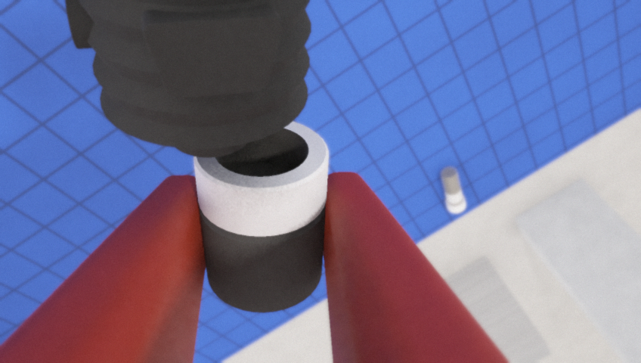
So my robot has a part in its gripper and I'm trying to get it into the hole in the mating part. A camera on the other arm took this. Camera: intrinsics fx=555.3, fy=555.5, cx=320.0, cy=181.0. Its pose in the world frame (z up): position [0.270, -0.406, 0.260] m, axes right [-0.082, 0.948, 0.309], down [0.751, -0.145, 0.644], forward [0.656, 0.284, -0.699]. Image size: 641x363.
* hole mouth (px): [261, 149]
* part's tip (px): [210, 133]
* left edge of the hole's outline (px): [214, 151]
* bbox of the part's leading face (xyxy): [168, 111, 251, 157]
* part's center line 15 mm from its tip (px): [201, 24]
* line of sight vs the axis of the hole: 57°
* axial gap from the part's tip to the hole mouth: 2.8 mm
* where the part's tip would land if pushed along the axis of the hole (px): [212, 151]

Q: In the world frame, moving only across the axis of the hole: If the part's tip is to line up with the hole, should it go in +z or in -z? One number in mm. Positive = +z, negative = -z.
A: 1.2

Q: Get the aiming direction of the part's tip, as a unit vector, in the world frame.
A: [1.00, 0.01, 0.03]

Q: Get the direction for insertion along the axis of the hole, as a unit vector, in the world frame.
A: [1.00, 0.01, 0.09]

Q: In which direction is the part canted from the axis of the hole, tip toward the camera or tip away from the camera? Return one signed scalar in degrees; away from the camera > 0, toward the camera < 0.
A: 3

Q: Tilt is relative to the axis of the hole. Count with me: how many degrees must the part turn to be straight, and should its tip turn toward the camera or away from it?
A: 3 degrees, toward the camera.

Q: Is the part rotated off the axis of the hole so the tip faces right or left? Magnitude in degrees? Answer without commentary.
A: left, 1°

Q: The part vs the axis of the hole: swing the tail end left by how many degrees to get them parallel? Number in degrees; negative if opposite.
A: 1
